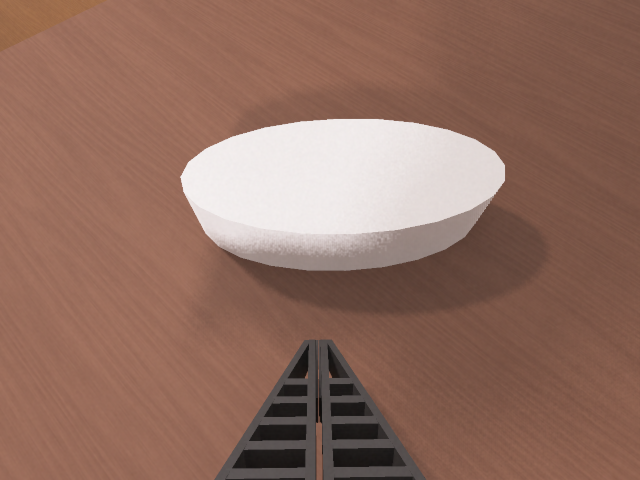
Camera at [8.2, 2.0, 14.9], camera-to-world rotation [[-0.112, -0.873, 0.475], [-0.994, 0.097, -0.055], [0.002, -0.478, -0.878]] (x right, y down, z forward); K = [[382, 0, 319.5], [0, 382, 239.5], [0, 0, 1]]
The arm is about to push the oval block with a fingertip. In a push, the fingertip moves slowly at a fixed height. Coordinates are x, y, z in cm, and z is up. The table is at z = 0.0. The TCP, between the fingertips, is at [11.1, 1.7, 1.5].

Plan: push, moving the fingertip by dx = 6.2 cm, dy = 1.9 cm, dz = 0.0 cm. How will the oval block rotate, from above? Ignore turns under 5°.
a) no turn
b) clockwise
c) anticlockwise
b

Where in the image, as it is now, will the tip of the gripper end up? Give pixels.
[256, 207]

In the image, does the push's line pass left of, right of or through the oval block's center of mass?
Left of it

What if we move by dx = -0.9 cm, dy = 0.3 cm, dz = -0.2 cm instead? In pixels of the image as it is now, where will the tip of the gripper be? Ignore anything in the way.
[312, 382]

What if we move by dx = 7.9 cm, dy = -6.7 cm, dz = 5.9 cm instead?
[502, 31]

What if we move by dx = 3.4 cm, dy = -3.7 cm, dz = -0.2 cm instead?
[400, 255]
